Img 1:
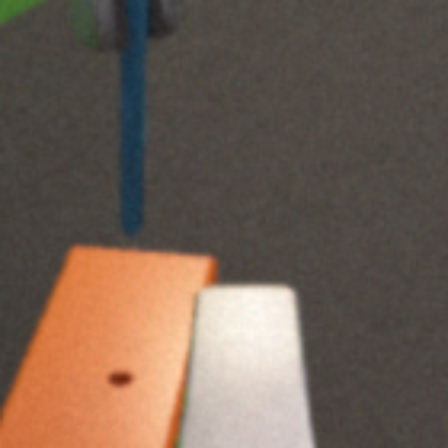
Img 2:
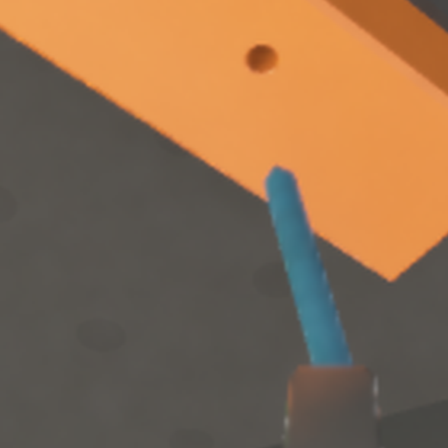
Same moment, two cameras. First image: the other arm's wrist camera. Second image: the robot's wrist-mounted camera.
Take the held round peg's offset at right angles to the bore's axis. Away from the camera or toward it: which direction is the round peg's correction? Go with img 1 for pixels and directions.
Toward the camera.
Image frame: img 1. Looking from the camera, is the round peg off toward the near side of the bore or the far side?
Far side
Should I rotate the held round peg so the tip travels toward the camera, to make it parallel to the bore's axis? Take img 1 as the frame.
Yes
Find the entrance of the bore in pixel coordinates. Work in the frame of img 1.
(120, 378)
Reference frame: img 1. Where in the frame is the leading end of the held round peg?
(131, 235)
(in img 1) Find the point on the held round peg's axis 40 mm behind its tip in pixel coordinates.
(133, 52)
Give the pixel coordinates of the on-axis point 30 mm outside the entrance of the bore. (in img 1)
(118, 252)
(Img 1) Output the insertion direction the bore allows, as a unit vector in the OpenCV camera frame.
[-0.02, 0.79, 0.62]
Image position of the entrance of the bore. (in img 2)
(261, 59)
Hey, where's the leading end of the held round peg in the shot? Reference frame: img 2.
(276, 169)
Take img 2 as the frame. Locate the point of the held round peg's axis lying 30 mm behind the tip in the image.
(322, 328)
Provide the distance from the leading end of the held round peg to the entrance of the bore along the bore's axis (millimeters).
33.0 mm
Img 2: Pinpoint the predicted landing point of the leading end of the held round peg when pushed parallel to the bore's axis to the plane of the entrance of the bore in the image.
(263, 44)
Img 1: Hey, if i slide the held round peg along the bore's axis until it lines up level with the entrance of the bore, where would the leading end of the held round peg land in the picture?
(132, 375)
